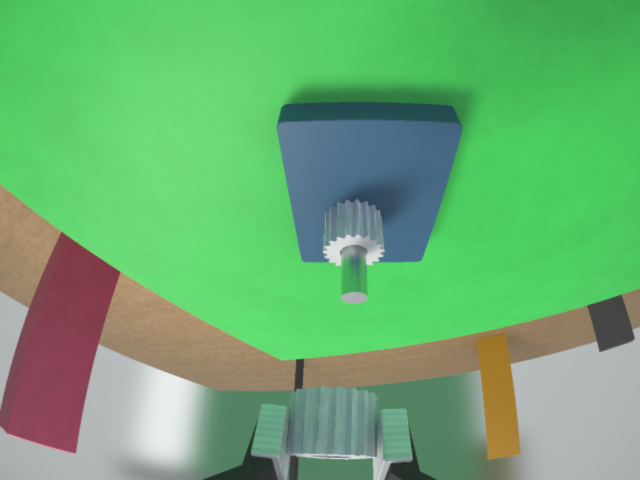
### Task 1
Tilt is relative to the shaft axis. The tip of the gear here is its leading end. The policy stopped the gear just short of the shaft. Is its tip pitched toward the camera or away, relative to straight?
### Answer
Its tip is pitched away from the camera.
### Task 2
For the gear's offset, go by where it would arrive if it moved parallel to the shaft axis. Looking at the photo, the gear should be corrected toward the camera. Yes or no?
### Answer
No
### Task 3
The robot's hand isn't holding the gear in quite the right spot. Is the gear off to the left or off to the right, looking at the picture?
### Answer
It's off to the left.
